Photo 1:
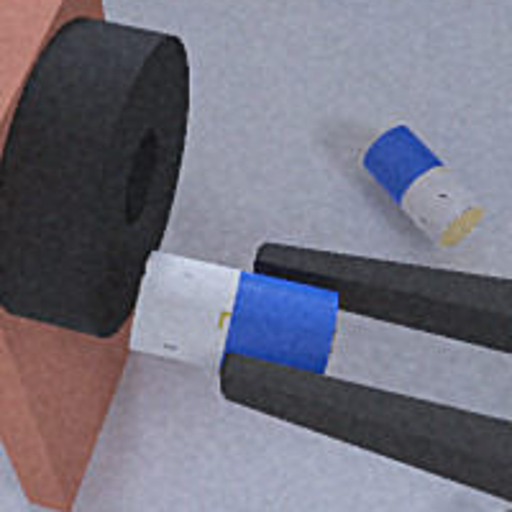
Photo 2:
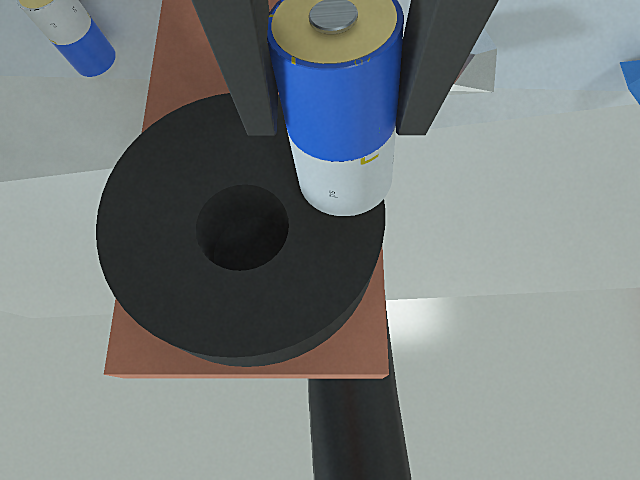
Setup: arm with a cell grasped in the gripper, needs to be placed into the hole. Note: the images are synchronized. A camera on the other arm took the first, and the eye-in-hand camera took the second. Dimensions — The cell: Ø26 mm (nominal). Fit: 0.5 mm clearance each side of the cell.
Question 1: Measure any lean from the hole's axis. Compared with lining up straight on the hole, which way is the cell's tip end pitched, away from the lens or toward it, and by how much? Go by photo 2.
Toward the lens, 8°
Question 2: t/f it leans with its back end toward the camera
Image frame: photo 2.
false
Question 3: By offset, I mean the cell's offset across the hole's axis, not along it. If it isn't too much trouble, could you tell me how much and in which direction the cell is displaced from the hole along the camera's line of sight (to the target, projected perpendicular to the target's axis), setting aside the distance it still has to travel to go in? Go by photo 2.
7.2 mm away from the camera
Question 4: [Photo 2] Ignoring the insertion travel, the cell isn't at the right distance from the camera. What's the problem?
It's too far from the camera.
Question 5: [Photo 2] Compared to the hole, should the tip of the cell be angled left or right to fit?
Left.
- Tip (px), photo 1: [140, 299]
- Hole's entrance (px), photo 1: [141, 177]
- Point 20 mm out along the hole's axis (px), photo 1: [212, 193]
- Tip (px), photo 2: [345, 177]
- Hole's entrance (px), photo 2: [242, 226]
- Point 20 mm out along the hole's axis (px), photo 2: [229, 195]
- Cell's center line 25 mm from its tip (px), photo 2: [340, 114]
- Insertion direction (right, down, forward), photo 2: [0.00, 0.35, 0.94]
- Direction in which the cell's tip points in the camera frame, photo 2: [0.09, 0.47, 0.88]
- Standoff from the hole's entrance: 8.7 mm
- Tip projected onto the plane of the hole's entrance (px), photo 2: [343, 191]
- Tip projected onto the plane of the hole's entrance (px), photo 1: [108, 291]
